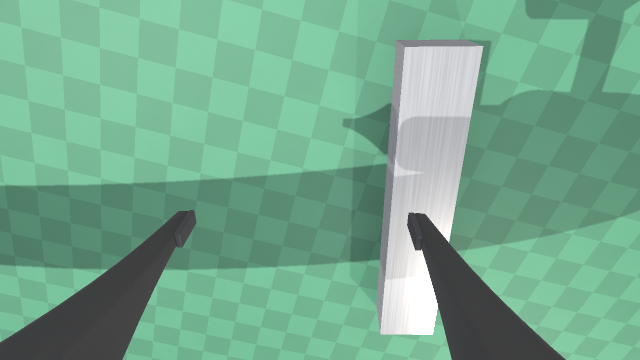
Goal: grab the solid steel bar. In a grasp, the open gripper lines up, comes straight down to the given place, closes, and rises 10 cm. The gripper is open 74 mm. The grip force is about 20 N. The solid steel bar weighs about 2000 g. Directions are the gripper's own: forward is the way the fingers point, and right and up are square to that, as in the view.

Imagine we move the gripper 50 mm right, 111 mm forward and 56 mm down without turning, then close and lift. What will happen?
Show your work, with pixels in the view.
Open fingertips: (334, 199) and (444, 200)
Their height above the table: 16 mm
Way in: a finger hits the solid steel bar at (452, 207).
Answer: A finger hits the solid steel bar on the way in.
